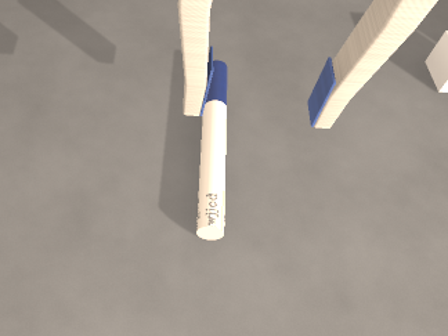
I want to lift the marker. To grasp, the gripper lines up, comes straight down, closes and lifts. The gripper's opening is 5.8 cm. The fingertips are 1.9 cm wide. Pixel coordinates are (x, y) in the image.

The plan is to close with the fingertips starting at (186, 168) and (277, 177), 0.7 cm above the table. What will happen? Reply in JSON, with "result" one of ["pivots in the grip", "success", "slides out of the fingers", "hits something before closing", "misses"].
{"result": "success"}
